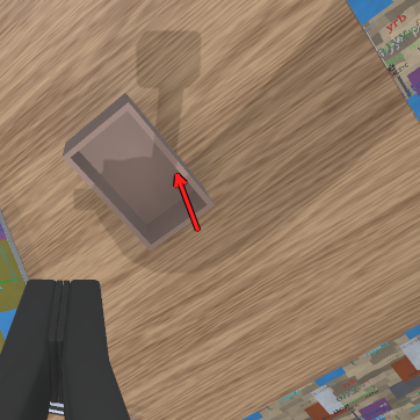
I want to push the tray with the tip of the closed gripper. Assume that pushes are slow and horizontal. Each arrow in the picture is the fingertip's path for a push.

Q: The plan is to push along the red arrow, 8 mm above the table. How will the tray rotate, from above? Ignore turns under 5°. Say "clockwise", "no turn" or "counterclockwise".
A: counterclockwise
